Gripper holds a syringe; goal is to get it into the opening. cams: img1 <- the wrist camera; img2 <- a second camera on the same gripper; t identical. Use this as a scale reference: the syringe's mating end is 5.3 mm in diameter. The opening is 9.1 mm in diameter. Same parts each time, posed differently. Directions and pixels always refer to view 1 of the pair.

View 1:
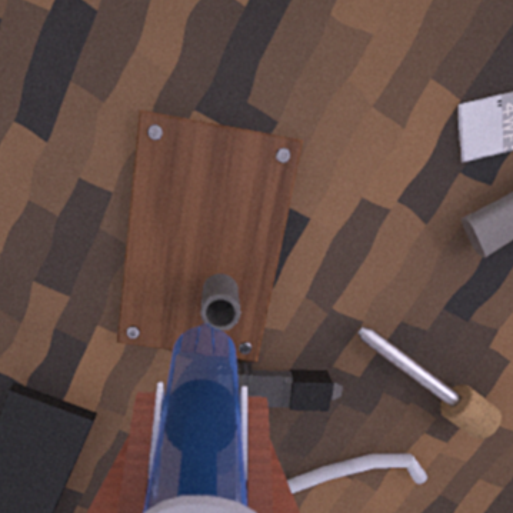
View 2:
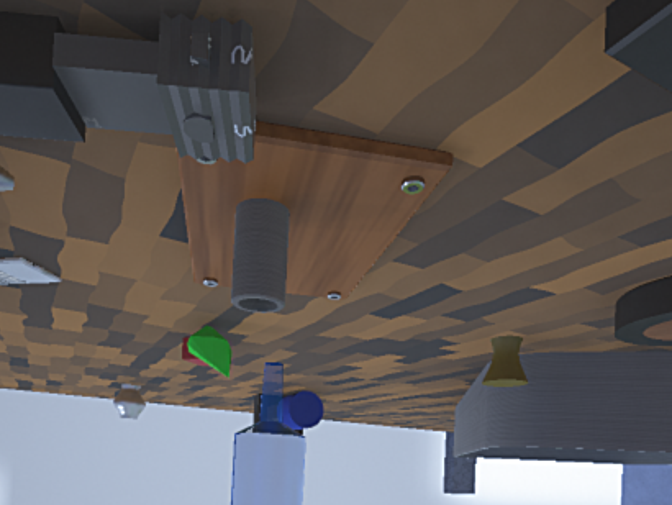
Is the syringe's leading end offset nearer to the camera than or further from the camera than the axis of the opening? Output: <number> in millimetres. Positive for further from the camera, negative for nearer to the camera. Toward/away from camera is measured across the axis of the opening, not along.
0

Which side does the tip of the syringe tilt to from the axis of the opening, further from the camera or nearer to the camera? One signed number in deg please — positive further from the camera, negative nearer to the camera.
0

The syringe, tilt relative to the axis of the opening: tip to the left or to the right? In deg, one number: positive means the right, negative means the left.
0

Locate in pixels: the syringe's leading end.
(205, 329)

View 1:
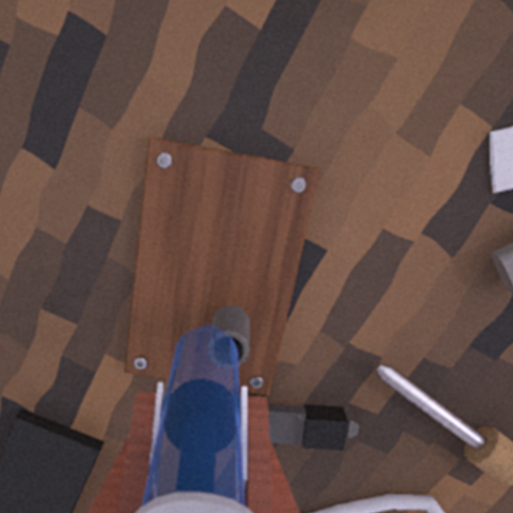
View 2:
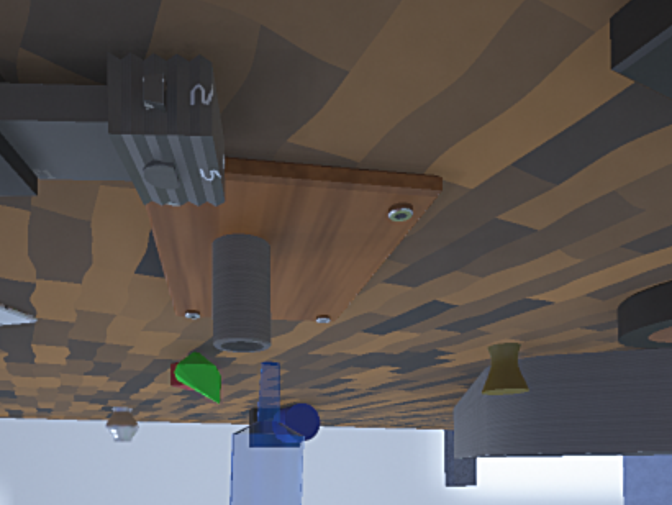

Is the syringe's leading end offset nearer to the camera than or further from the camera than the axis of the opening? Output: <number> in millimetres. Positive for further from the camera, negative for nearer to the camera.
-6

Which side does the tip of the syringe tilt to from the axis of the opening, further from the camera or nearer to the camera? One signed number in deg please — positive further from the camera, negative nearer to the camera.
+1

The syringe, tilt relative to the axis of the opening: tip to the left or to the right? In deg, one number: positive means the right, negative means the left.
-3

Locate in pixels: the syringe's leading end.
(208, 330)

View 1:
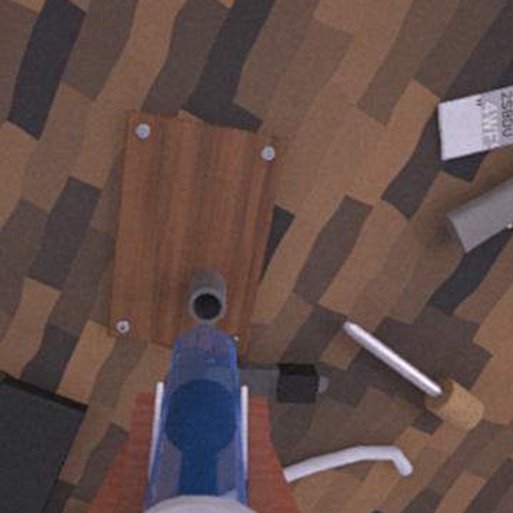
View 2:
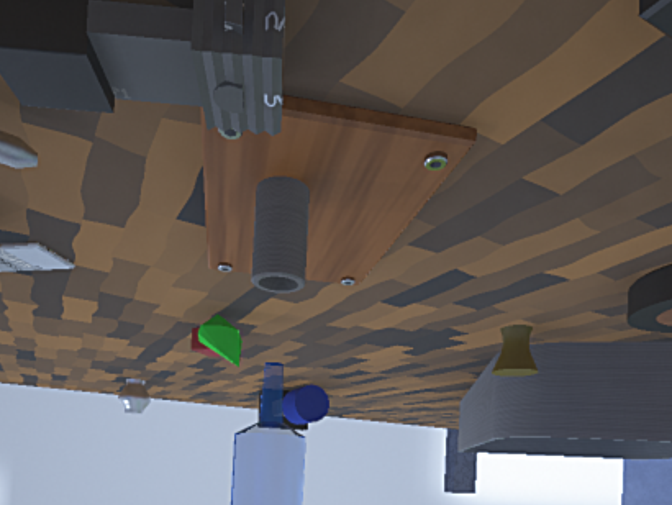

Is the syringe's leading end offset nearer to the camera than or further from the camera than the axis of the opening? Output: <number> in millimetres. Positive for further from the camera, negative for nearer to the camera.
0

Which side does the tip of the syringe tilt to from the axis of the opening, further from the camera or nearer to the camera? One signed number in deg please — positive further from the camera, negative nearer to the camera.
0

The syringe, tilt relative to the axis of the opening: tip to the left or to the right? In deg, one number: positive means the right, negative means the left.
0

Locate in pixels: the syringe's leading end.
(205, 329)
